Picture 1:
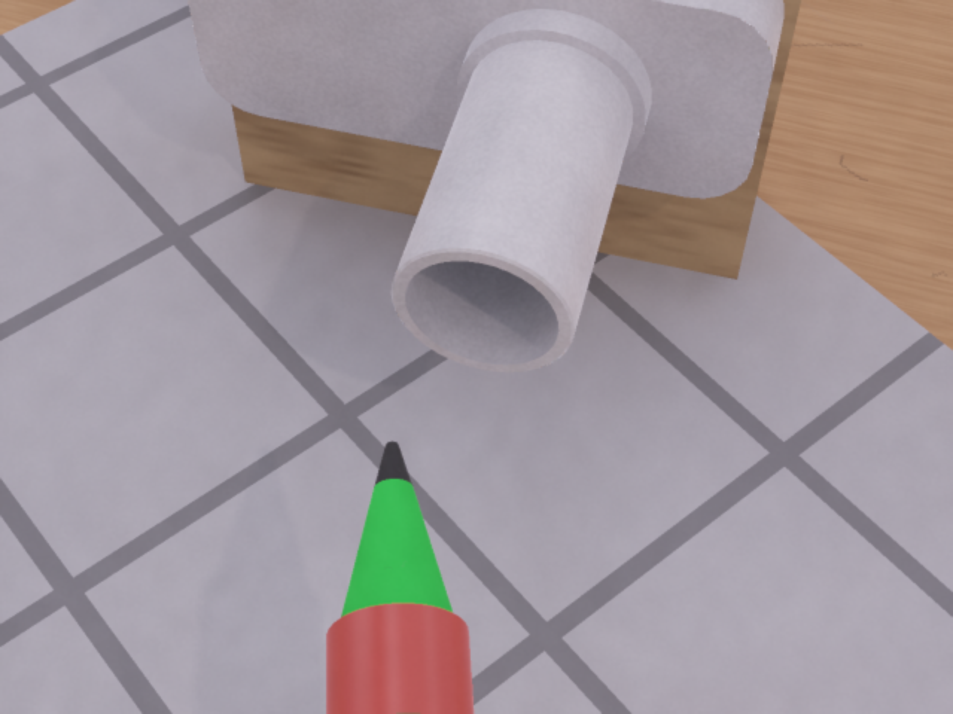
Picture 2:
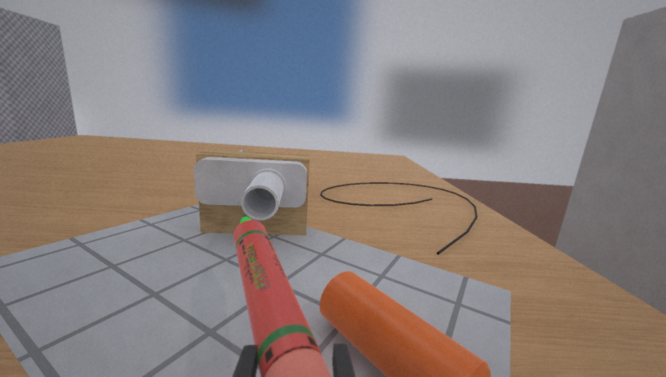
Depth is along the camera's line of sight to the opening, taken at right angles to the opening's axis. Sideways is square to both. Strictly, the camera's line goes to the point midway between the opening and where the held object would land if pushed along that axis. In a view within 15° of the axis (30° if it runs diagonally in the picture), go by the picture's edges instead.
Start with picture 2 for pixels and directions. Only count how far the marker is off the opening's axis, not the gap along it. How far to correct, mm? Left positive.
-5 mm

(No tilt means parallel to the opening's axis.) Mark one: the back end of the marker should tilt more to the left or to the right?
left

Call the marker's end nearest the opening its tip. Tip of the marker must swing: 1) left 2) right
2

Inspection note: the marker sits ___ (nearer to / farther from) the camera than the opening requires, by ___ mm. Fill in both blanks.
Farther from, 4 mm

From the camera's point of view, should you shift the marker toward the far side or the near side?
The near side

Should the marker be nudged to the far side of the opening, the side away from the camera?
No
